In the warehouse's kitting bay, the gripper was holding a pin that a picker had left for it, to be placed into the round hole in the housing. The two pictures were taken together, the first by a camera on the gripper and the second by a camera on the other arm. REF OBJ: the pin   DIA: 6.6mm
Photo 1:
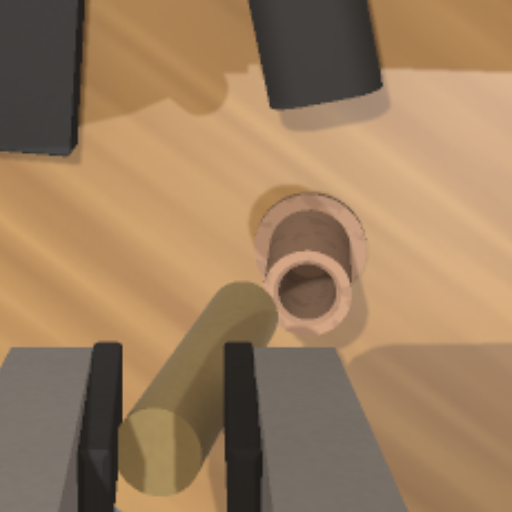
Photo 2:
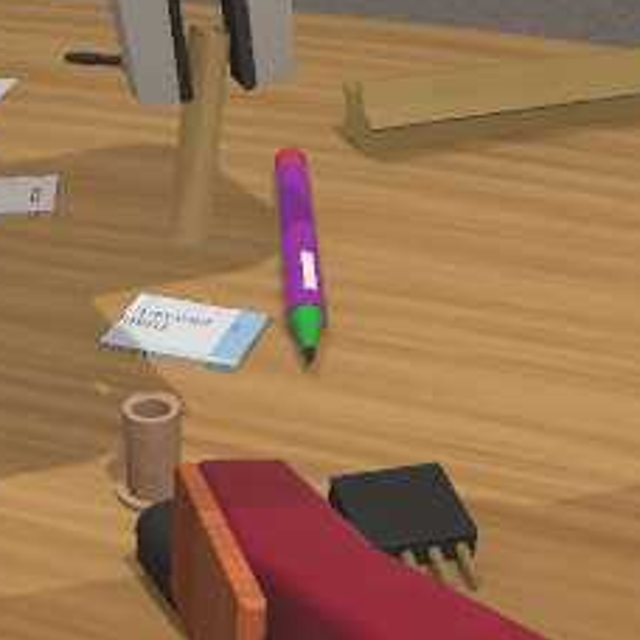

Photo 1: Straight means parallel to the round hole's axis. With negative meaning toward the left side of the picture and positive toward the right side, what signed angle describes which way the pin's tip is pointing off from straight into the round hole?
+7°
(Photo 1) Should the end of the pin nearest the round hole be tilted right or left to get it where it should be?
left
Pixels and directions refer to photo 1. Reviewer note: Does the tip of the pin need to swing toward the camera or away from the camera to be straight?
The tip needs to swing 2° toward the camera.
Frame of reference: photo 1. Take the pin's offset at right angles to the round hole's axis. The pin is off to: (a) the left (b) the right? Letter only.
a
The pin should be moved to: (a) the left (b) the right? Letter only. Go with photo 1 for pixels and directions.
b
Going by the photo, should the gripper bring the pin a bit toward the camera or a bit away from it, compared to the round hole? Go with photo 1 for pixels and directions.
A bit away from the camera, 10 mm.
